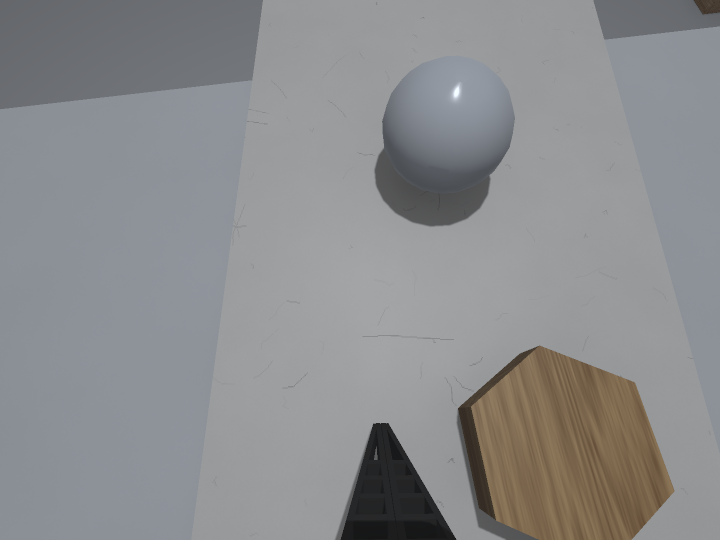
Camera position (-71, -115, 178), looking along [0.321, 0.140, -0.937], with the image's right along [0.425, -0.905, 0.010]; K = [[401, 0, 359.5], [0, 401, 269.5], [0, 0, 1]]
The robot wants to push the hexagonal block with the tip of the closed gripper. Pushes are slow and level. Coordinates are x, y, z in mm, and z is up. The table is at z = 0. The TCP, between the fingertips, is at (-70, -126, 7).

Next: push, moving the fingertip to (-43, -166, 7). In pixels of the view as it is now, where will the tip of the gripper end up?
(498, 409)

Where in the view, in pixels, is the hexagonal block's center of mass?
(556, 445)

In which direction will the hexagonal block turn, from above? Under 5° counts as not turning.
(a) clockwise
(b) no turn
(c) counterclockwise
a

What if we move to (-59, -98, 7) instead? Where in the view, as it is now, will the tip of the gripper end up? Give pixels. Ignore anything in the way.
(331, 374)

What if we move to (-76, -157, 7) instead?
(449, 482)

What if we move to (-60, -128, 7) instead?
(396, 406)

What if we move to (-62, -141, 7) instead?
(425, 427)

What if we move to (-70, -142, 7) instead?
(419, 449)
